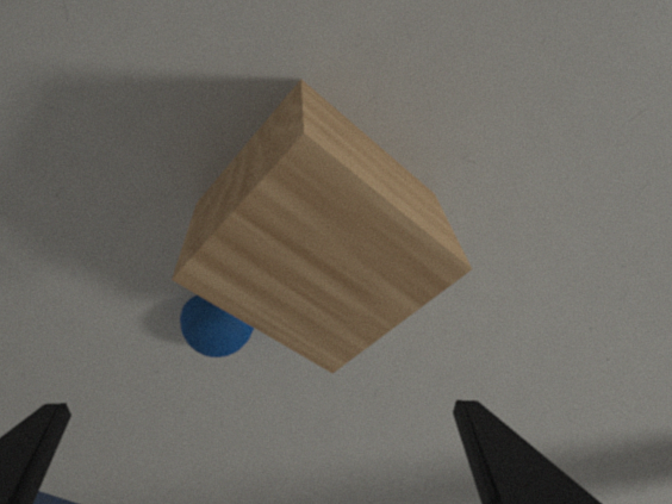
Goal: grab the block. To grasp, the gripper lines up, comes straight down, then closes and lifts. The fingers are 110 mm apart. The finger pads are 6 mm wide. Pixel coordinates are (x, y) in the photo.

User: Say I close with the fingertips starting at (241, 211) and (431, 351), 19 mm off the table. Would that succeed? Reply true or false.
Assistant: false
